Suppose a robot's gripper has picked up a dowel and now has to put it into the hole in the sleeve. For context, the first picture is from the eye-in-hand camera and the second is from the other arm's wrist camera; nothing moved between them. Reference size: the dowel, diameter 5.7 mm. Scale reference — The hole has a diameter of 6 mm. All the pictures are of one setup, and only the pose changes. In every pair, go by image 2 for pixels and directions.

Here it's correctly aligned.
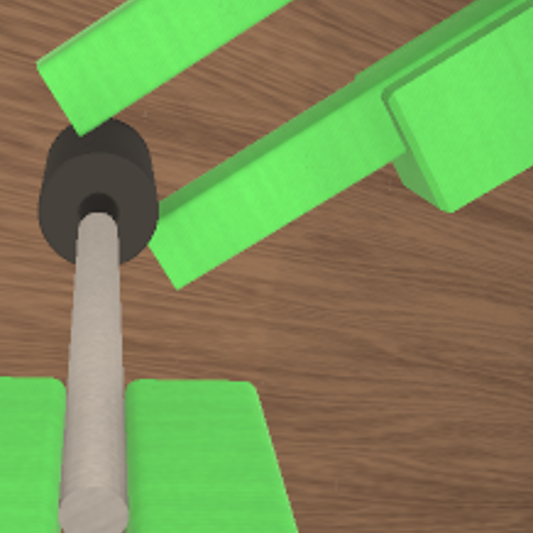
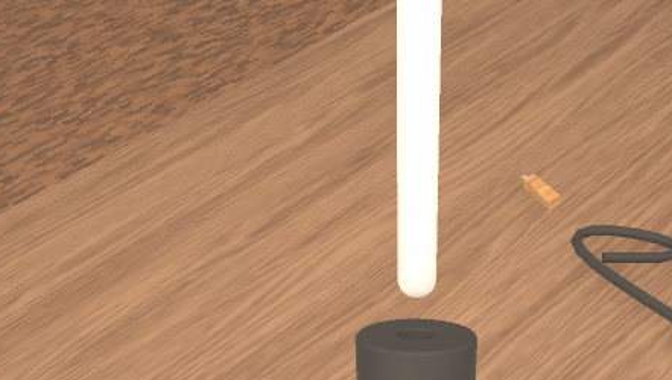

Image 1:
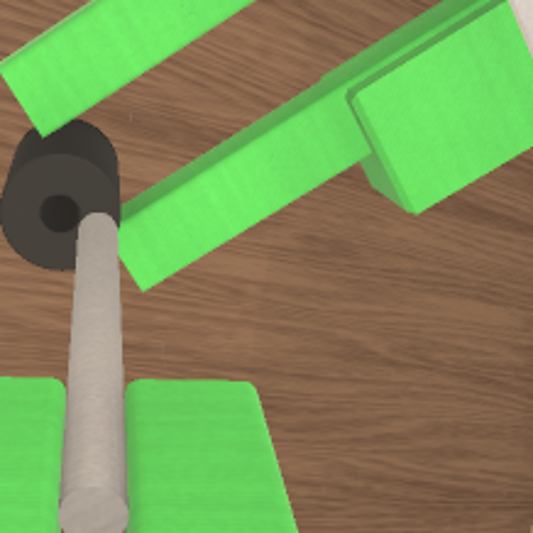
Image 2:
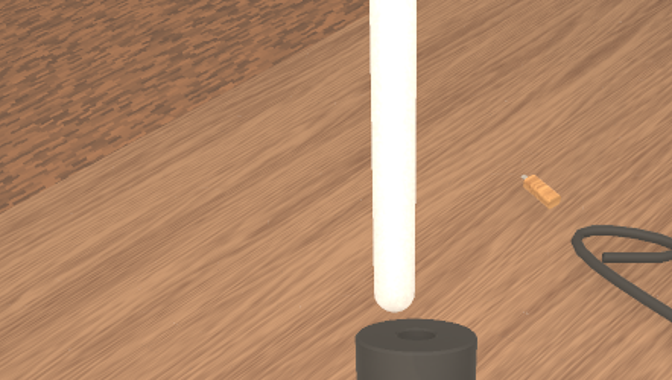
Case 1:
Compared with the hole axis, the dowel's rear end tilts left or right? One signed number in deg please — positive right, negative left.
0

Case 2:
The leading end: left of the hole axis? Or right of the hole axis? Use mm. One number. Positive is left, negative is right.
3

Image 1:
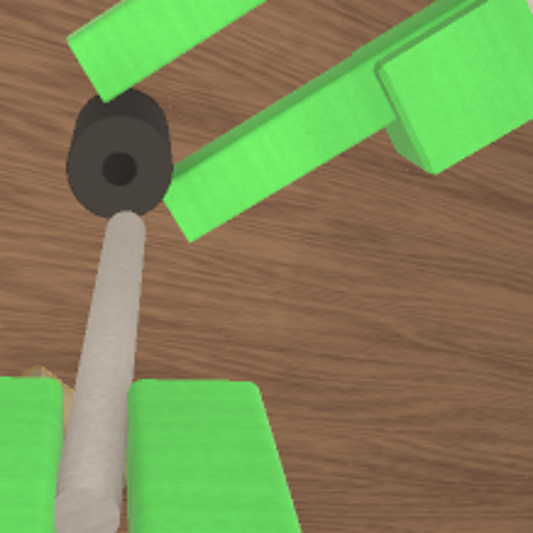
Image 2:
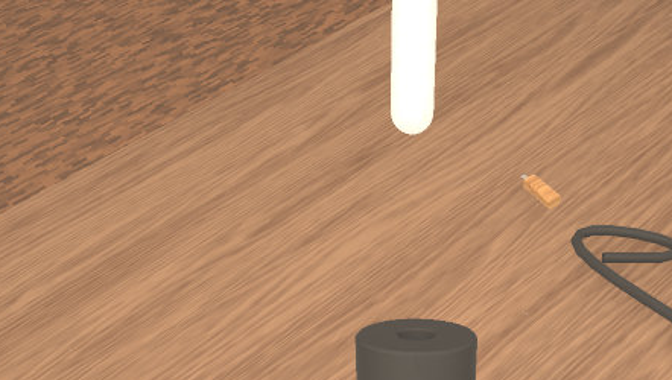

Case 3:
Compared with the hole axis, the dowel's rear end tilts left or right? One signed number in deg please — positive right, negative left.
1

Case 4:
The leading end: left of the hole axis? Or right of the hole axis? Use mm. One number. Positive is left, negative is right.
1

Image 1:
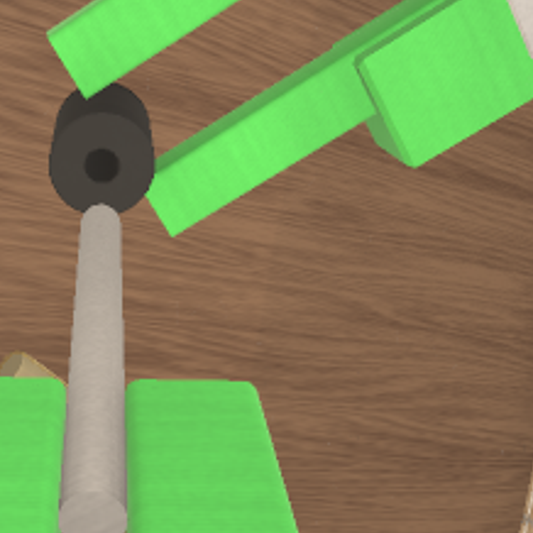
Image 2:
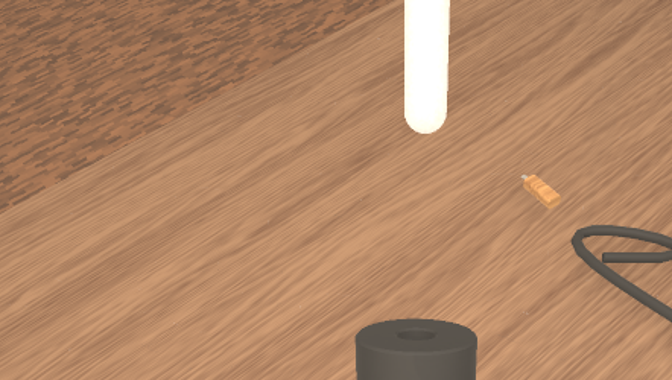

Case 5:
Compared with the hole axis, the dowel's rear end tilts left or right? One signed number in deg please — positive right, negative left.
0

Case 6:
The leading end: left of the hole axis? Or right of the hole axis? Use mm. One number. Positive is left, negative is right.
-1

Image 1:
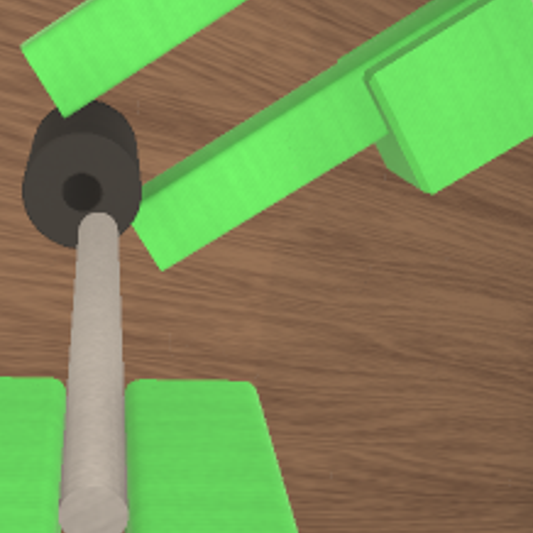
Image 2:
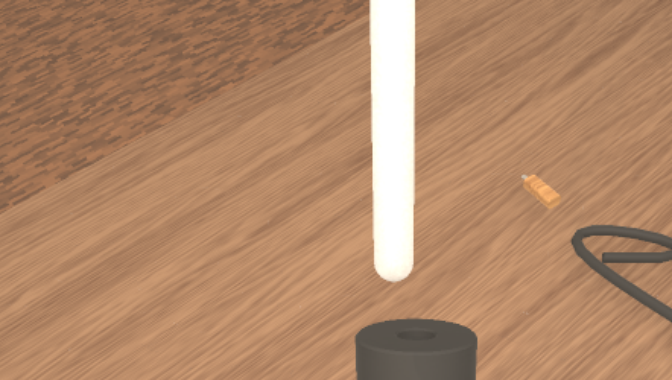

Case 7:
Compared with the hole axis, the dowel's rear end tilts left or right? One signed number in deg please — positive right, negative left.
0

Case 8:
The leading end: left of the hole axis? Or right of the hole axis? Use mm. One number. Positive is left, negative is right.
3
